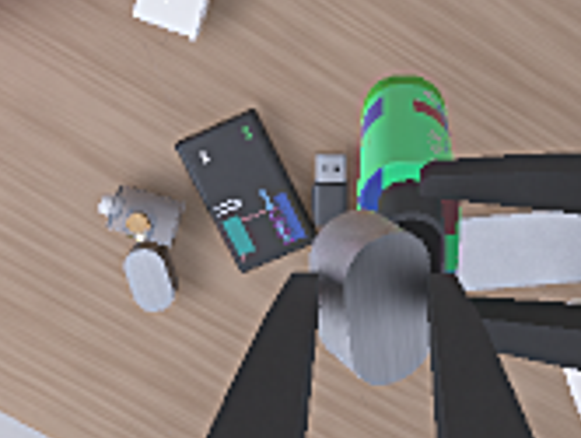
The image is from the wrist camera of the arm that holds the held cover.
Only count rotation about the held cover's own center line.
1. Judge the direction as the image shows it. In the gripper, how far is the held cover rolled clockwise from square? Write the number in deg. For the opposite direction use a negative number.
-7
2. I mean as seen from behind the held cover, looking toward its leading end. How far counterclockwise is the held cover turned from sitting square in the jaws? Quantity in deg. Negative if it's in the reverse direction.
7
